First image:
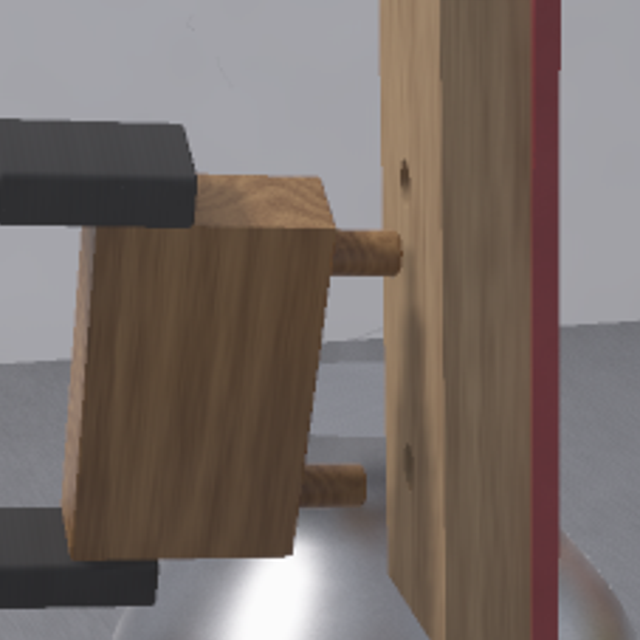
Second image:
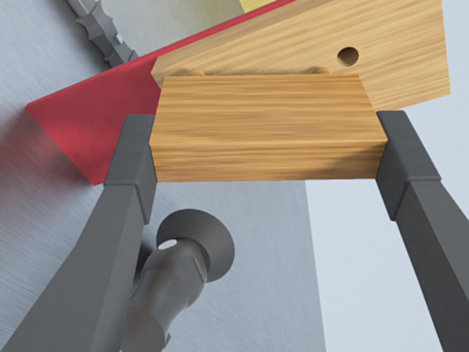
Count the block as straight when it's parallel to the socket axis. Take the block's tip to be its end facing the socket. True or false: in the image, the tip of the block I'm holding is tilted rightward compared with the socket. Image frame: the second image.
False
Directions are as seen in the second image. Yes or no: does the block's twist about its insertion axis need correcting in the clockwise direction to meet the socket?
No
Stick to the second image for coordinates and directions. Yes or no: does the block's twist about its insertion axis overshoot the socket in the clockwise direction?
Yes
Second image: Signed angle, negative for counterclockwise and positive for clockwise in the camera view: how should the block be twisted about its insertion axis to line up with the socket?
-23°
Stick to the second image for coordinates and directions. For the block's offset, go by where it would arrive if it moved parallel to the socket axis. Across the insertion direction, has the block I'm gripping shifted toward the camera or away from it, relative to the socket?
It has shifted toward the camera.
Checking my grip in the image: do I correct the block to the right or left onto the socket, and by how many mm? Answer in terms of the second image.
Right, 11 mm
